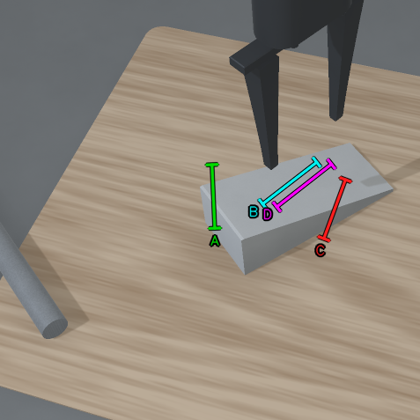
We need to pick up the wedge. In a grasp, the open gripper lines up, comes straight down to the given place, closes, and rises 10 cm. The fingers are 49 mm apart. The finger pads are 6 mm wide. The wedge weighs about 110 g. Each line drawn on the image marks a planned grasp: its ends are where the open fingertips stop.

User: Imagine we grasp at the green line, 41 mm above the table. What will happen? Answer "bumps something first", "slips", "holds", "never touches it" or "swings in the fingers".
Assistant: never touches it
